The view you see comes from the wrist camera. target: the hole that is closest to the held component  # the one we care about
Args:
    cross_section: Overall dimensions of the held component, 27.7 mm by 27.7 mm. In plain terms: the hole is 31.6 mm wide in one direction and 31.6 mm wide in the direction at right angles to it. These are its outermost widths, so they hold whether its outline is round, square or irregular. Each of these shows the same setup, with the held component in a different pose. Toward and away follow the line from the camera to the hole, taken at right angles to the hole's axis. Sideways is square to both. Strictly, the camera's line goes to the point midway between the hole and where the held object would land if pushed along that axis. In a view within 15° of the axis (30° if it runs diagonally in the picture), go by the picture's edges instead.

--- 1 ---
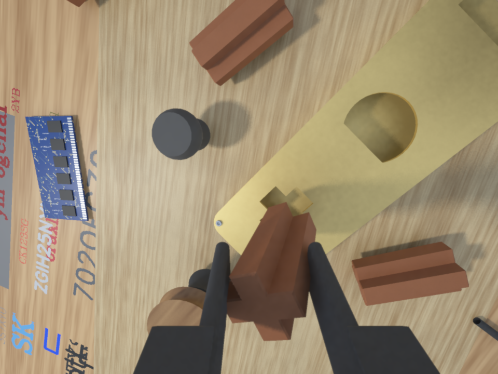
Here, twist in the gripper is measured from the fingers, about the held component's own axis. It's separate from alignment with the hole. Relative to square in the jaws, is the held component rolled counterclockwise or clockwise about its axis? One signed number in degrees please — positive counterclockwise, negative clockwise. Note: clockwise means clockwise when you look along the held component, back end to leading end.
26

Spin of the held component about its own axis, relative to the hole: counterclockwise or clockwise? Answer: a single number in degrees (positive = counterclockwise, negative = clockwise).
-22

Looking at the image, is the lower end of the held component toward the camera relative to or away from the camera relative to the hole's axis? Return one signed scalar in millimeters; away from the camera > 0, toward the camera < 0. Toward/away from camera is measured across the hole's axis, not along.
1.7
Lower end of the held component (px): (287, 226)

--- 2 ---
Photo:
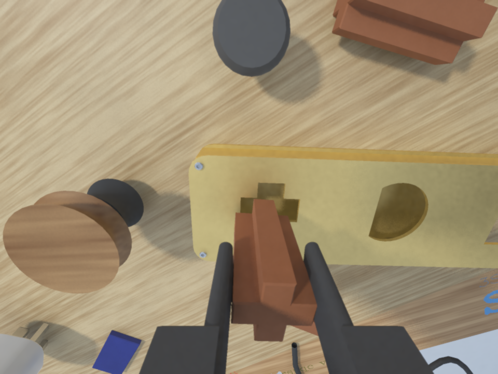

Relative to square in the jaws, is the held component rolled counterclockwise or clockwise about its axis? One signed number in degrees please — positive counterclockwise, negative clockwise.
-5

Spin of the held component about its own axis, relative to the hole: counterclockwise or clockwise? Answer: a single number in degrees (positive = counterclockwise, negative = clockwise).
-3

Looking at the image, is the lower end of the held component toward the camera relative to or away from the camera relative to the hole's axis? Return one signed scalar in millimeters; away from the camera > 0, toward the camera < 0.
4.5
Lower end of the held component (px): (260, 221)

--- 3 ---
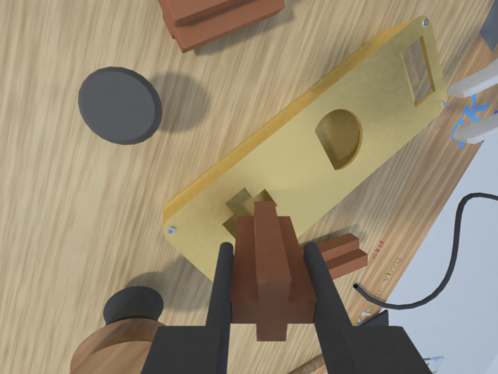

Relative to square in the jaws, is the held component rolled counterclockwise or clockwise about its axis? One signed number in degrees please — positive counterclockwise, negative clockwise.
0

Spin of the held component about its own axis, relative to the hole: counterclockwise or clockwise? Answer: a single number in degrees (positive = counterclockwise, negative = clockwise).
-35

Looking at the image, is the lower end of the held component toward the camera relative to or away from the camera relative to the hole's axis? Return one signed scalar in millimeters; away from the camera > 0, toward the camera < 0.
3.2
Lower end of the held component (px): (263, 224)

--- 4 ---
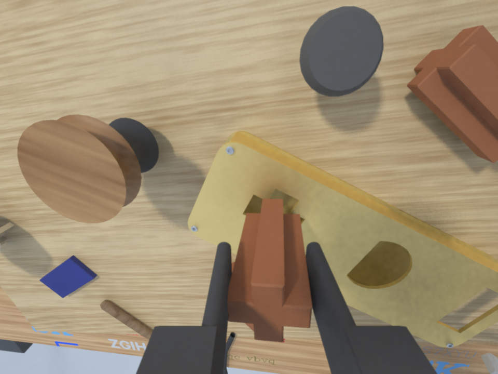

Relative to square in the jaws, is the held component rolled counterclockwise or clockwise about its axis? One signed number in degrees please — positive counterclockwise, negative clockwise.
3

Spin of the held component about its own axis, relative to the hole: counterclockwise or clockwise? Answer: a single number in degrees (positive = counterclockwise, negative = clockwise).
28

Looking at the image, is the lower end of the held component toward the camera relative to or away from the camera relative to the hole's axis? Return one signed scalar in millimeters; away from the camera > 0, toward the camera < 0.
-0.5
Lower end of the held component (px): (272, 221)

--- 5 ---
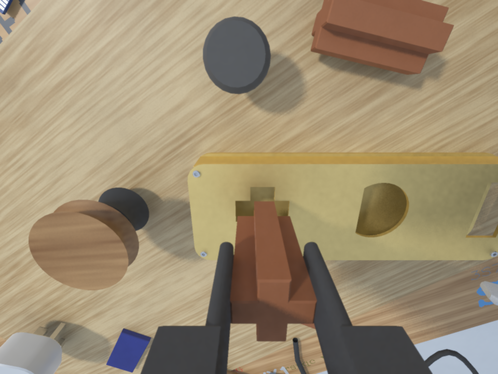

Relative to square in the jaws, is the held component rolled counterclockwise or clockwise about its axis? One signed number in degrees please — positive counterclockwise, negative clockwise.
0

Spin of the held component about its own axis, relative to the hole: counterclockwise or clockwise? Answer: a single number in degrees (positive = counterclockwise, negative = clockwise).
0

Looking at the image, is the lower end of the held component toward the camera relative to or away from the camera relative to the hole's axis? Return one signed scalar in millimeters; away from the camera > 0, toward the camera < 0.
0.0
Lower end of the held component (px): (263, 224)

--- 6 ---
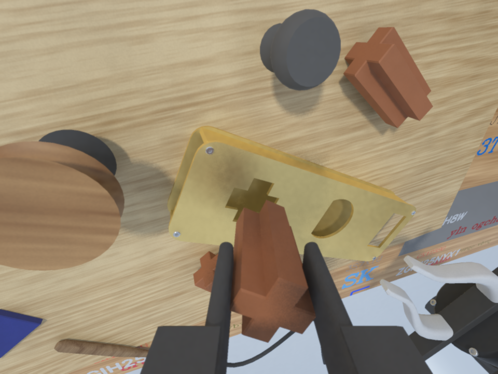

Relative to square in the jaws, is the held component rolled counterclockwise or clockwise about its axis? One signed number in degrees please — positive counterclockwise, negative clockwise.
-25

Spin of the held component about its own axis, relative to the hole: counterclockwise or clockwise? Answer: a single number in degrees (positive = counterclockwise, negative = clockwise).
0

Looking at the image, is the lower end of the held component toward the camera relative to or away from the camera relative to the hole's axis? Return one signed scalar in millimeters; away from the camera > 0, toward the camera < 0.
0.5
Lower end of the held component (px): (263, 224)
